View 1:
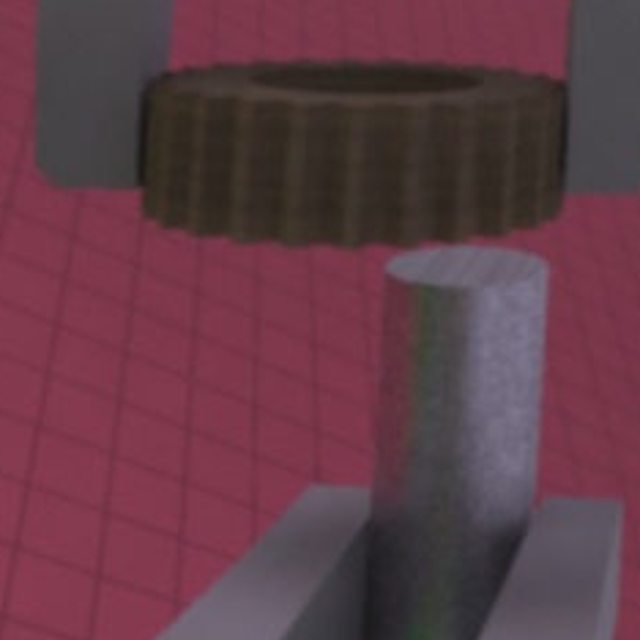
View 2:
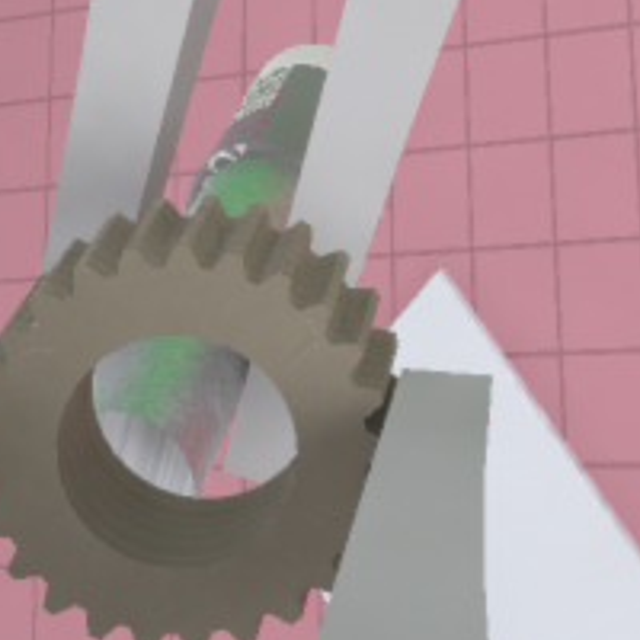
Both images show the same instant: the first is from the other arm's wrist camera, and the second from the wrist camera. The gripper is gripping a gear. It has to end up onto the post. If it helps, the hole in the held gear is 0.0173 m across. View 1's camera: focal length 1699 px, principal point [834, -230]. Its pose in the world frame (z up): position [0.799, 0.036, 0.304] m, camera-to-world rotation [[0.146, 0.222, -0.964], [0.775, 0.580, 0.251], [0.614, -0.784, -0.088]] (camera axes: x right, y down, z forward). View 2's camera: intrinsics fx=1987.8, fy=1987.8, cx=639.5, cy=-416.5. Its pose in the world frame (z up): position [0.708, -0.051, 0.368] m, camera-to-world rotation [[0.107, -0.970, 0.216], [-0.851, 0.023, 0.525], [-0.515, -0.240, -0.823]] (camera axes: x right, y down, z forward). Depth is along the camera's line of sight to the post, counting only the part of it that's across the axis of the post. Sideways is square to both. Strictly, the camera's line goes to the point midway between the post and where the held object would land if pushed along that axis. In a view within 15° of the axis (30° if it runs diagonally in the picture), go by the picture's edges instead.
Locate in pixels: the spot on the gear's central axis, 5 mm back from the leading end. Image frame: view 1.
[362, 140]
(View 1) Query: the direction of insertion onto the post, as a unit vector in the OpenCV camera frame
[-0.05, 1.00, -0.04]
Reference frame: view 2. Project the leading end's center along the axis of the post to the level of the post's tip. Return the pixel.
[225, 347]
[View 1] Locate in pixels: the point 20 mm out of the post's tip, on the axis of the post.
[481, 25]
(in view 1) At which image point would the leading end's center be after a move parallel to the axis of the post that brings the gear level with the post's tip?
[352, 307]
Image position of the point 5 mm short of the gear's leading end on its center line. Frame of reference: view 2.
[190, 421]
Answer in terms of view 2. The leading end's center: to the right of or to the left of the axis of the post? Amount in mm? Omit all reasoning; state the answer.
3 mm right
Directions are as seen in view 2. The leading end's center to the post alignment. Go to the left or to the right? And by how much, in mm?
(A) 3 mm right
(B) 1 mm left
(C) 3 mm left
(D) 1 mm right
C
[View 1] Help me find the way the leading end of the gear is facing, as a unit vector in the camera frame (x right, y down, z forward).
[-0.05, 1.00, -0.07]
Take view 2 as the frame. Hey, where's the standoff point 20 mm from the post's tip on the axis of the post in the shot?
[37, 633]
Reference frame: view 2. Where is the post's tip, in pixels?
[111, 492]
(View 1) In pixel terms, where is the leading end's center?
[358, 207]
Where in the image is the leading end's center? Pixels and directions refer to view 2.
[205, 389]
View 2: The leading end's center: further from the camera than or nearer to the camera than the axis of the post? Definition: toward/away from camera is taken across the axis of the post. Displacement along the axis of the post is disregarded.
Nearer
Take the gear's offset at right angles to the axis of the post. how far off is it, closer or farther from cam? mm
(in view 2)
closer, 15 mm
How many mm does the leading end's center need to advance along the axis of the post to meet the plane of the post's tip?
8 mm
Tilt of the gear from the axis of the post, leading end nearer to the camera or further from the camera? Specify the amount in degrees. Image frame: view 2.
2° nearer
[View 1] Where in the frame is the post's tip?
[467, 265]
